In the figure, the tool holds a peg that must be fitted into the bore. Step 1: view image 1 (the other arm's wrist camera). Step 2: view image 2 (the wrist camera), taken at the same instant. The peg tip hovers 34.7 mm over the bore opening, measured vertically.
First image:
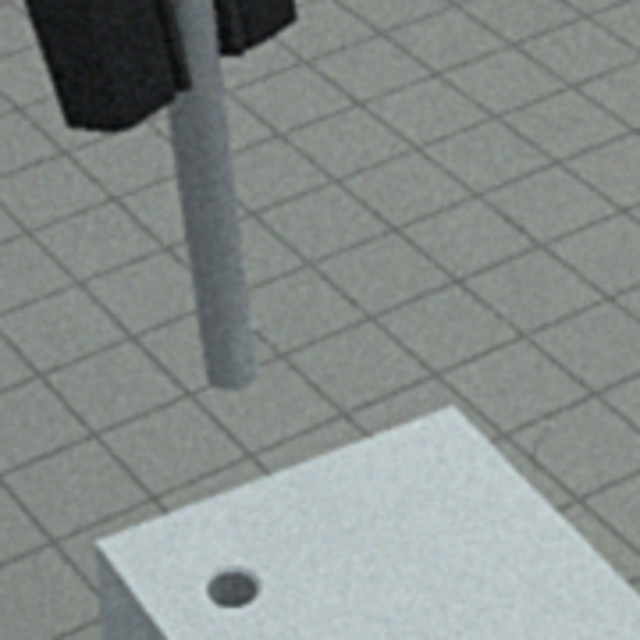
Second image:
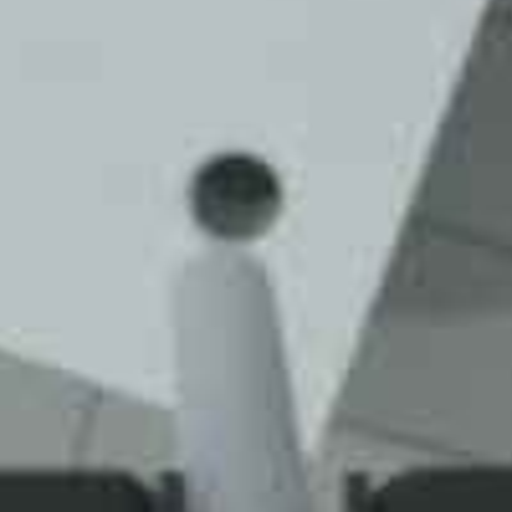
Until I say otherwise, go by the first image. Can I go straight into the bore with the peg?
Not yet. Swing the peg's rear end 6° right, pivoting on its tip. Then push it straight in.
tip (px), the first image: (233, 378)
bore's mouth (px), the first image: (231, 586)
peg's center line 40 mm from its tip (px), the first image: (192, 79)
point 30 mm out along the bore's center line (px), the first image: (232, 408)
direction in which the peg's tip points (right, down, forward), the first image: [0.17, 0.69, 0.71]
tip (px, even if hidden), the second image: (221, 292)
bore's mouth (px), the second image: (237, 199)
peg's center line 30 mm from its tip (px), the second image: (241, 464)
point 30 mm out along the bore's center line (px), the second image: (223, 279)
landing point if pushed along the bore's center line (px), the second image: (237, 198)
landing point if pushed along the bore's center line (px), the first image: (232, 586)
